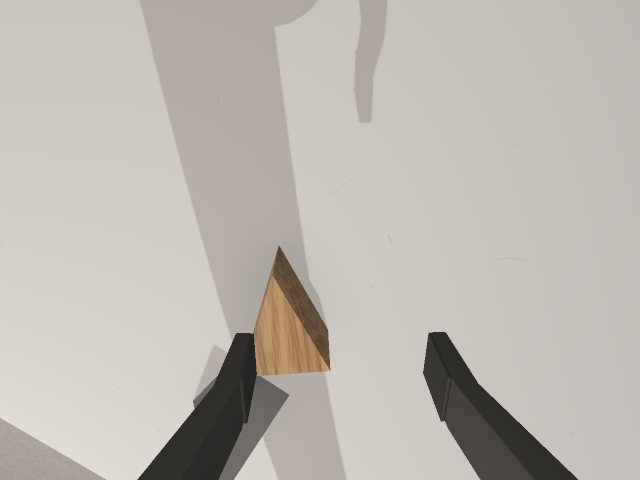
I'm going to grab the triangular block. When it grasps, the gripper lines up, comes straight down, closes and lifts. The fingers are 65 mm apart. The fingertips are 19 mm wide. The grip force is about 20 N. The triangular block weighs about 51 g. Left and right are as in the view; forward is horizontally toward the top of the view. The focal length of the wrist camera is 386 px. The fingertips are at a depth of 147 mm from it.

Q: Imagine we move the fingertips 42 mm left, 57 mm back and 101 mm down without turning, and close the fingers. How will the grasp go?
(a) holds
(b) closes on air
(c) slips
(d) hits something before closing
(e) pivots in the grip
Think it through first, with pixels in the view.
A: Open fingertips: (219, 324) and (315, 323)
Their height above the table: 15 mm
Way in: a finger hits the triangular block at (315, 345).
Answer: d

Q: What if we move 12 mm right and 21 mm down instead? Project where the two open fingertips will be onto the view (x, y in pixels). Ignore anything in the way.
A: (289, 321) and (439, 320)

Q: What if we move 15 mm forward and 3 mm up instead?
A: (251, 325) and (431, 325)
